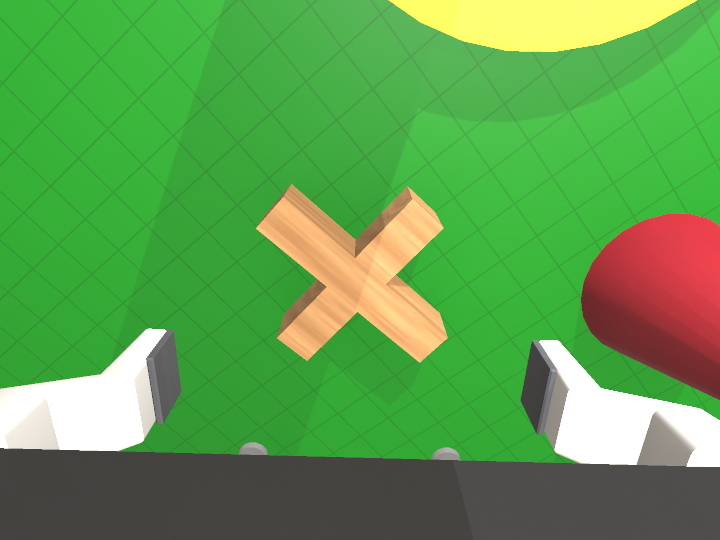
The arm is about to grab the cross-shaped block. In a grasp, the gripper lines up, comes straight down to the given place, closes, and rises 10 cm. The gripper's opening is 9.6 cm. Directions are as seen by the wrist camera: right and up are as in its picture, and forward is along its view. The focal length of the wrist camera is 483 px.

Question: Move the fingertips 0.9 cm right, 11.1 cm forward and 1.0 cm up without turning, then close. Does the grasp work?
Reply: Yes

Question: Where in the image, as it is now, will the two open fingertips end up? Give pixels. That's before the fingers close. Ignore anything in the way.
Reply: [279, 299] and [468, 304]

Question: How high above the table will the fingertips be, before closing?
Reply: 1.7 cm

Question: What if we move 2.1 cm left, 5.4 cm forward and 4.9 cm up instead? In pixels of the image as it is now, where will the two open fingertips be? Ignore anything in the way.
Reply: [176, 208] and [423, 216]

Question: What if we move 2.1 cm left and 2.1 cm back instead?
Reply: [54, 377] and [466, 389]

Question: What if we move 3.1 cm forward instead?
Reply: [213, 343] and [494, 351]

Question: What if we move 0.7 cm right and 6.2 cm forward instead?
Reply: [254, 332] and [491, 338]

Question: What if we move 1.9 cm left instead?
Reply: [109, 361] and [456, 370]

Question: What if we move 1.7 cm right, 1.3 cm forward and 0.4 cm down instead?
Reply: [250, 365] and [565, 374]
